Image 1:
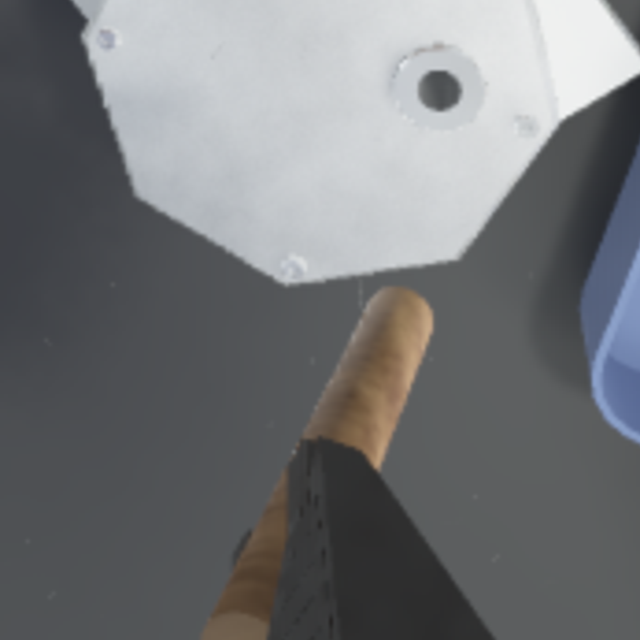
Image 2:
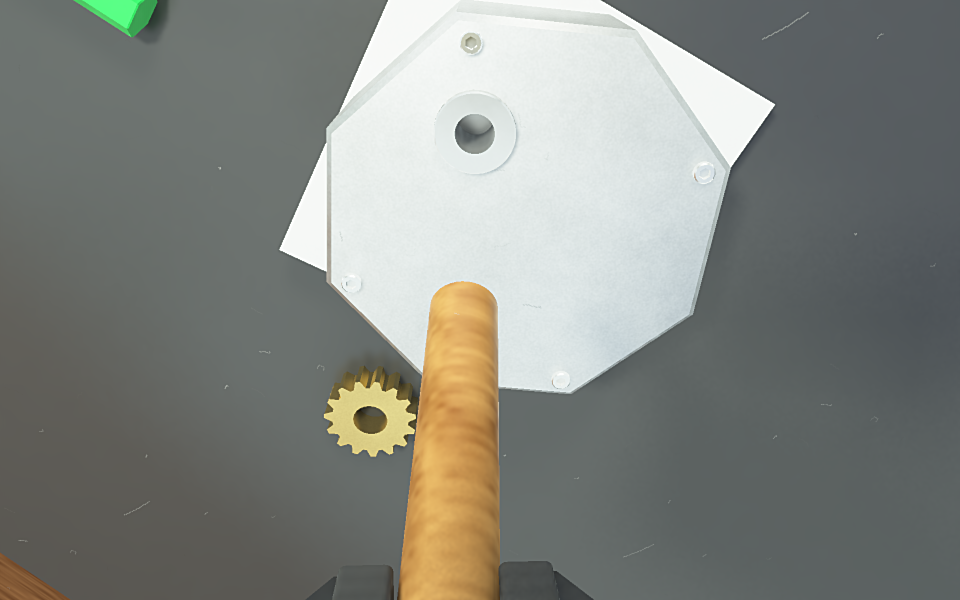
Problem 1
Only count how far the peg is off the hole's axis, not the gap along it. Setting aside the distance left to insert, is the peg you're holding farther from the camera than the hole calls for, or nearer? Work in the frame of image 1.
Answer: Nearer

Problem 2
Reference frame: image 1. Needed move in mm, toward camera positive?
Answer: -2.2 mm

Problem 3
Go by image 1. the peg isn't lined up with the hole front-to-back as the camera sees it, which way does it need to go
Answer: back, away from the camera

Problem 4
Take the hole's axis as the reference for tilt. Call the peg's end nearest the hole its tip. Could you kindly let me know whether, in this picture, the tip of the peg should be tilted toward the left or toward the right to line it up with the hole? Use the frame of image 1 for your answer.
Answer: The tip should be tilted toward the left.

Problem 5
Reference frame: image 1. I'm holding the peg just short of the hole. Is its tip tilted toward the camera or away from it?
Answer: Away from the camera.

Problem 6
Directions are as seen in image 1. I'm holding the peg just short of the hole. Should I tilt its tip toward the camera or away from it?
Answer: Toward the camera.

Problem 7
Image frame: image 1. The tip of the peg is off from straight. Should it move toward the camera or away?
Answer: toward

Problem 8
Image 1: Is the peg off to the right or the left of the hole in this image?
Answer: The left

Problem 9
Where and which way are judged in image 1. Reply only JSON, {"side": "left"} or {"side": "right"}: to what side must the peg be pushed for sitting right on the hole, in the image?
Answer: {"side": "right"}
